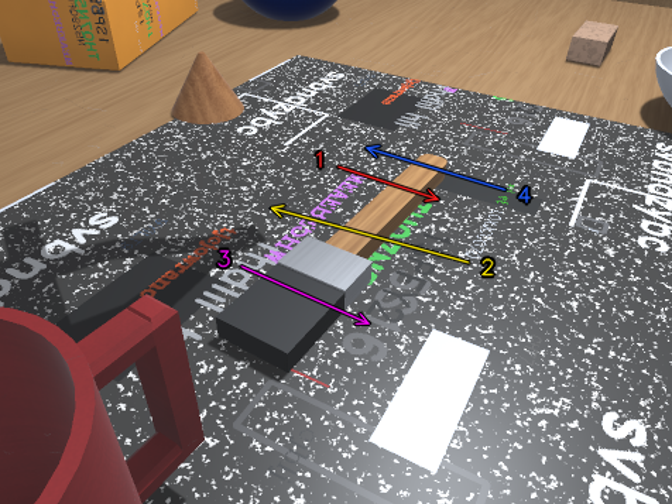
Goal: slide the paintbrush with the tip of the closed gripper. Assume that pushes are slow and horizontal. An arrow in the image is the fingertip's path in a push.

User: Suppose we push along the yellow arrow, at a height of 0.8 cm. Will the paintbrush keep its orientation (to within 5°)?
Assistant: No
